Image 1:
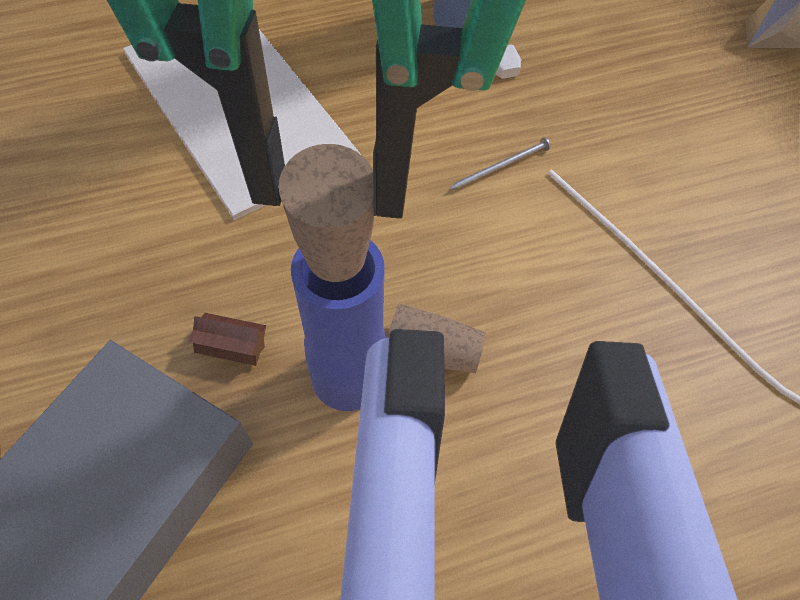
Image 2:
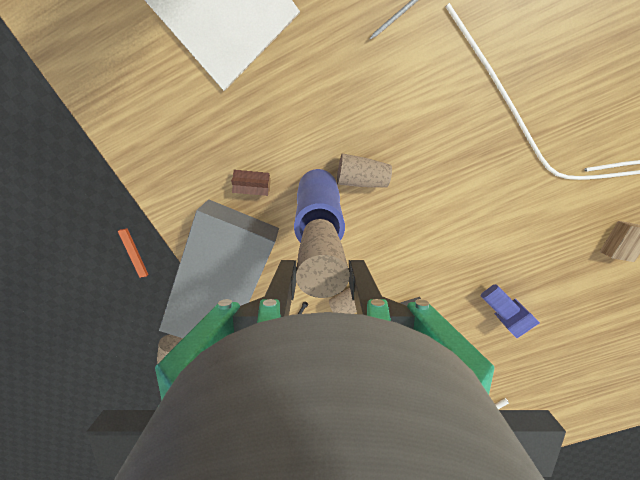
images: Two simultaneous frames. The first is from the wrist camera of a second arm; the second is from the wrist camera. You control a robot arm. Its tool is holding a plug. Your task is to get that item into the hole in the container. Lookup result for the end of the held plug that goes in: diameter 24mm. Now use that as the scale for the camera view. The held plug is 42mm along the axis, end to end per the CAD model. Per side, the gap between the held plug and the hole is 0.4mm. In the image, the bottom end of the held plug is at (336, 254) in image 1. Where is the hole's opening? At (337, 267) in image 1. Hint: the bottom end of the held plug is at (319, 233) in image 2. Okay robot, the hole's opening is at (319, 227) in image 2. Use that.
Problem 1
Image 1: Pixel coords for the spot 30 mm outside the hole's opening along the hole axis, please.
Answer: (332, 213)

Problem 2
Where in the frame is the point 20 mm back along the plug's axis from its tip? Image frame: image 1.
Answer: (332, 224)

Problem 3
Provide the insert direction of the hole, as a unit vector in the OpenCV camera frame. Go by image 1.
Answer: [-0.03, 0.47, 0.88]

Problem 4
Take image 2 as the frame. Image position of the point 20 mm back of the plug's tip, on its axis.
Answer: (321, 252)

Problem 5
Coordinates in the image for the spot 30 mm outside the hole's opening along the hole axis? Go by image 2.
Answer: (320, 249)

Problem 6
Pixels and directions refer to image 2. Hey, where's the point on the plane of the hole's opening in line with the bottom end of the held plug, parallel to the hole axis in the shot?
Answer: (319, 228)

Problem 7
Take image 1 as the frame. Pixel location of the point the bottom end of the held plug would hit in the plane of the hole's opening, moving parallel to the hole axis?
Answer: (337, 268)

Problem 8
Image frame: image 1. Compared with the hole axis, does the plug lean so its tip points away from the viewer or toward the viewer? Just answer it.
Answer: Away

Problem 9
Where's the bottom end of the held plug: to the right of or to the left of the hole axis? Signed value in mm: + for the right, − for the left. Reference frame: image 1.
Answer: -0.1

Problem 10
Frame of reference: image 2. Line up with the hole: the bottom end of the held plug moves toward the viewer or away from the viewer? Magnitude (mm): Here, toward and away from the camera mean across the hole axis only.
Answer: Toward, 0.3 mm
